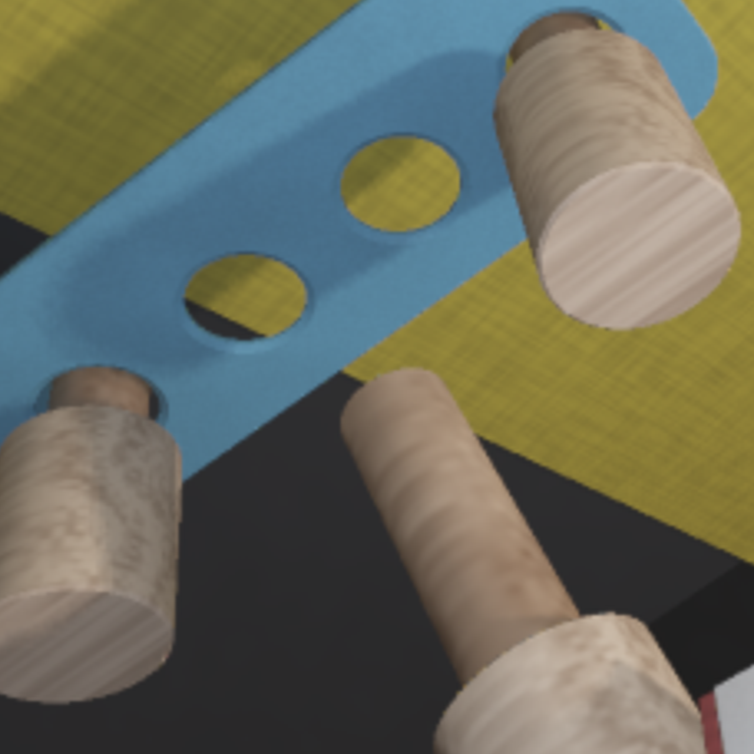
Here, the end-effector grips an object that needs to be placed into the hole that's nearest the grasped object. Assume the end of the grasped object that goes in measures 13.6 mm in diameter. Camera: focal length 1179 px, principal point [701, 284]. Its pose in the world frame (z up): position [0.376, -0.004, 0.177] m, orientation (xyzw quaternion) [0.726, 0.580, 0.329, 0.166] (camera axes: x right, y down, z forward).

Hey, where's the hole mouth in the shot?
[402, 190]
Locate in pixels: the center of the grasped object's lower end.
[391, 405]
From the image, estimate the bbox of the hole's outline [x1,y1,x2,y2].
[340, 140, 461, 237]
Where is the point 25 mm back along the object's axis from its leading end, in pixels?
[470, 553]
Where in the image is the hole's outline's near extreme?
[395, 140]
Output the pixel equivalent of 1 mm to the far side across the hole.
5.8
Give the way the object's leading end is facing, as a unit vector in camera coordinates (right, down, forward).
[-0.51, -0.59, 0.62]
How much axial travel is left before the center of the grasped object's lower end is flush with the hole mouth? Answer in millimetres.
35.7 mm
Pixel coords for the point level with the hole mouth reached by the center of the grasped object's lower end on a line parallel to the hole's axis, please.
[368, 234]
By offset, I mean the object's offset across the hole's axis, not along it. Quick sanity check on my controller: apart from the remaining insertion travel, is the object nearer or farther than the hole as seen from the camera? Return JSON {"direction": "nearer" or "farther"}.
{"direction": "farther"}
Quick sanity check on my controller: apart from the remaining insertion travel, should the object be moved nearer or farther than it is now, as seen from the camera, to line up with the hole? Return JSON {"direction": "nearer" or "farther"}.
{"direction": "nearer"}
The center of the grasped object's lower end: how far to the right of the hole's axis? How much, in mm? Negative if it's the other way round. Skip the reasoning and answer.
-5.6
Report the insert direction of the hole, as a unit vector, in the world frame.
[0.00, 0.00, -1.00]
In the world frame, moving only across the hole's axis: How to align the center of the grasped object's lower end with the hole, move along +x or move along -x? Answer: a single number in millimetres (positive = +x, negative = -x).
-6.0
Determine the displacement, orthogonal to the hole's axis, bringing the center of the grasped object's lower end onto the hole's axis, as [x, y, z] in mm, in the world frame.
[-6.0, 6.6, 0.0]
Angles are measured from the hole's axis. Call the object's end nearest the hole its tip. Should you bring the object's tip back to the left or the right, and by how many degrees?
The right, 14°
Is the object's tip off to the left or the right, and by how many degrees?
The left, 14°
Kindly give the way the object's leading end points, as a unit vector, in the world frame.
[-0.07, -0.24, -0.97]
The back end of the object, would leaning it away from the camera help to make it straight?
No
